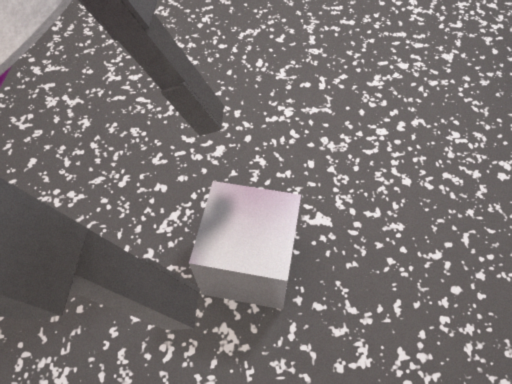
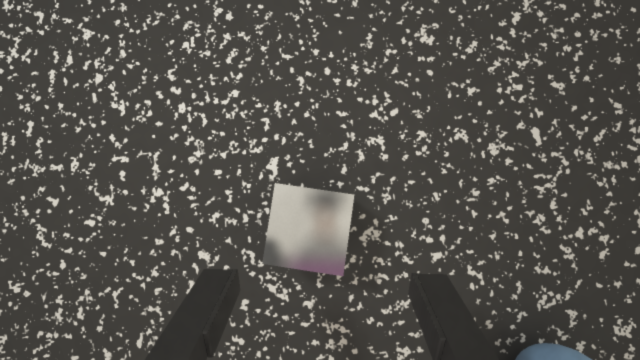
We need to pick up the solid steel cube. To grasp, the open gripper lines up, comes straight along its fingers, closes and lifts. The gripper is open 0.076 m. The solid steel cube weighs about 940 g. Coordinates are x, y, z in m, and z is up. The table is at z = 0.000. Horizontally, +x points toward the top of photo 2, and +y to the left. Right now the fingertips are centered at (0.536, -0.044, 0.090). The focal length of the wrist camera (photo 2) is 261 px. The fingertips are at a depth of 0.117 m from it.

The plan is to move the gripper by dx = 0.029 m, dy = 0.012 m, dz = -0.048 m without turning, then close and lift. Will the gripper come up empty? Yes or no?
No
